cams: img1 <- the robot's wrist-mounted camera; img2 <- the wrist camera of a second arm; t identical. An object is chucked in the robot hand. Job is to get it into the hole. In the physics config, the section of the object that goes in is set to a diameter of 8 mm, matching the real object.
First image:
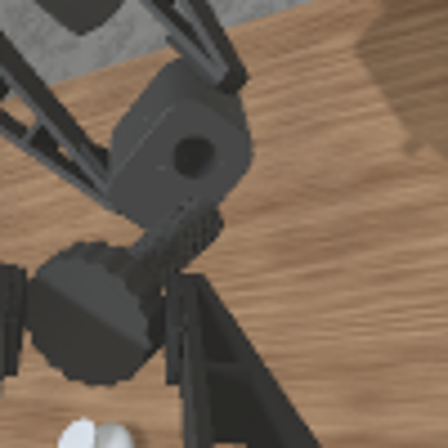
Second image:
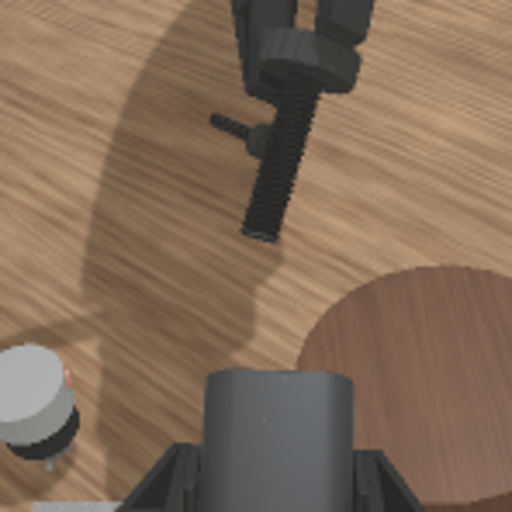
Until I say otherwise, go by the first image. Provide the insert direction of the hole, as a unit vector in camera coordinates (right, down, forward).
[0.00, -0.36, 0.93]

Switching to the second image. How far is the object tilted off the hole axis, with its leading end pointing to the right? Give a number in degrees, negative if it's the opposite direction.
-13

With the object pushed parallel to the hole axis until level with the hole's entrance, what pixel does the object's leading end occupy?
x=251, y=385

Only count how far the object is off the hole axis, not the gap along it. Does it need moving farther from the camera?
Yes.

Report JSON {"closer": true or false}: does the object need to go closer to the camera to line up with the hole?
{"closer": false}

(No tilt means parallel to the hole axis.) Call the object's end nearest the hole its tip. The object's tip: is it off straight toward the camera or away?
Away, by 22°.

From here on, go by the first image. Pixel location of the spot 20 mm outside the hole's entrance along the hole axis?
x=200, y=203

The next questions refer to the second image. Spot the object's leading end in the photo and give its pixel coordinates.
x=258, y=238

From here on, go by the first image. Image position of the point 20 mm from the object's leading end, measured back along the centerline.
x=146, y=268

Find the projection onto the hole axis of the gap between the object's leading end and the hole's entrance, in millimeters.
29.5

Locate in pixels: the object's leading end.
x=200, y=218

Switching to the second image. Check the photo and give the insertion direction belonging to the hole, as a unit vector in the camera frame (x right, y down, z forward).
[-0.03, 0.92, -0.38]

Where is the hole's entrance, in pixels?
x=257, y=387

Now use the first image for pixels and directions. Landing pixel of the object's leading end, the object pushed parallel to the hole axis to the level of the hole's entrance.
x=192, y=148

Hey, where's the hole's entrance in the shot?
x=194, y=157

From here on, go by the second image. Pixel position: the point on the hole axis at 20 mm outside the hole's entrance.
x=262, y=286

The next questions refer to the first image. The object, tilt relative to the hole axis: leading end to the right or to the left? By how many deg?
25° right

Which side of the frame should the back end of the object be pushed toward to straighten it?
Right
